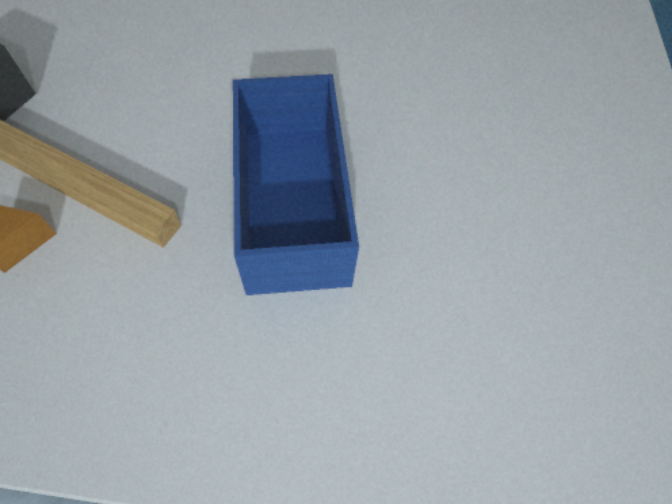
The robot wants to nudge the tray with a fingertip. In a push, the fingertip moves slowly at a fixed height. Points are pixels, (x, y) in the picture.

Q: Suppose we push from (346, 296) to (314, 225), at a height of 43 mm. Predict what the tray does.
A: It slides along with almost no turn.
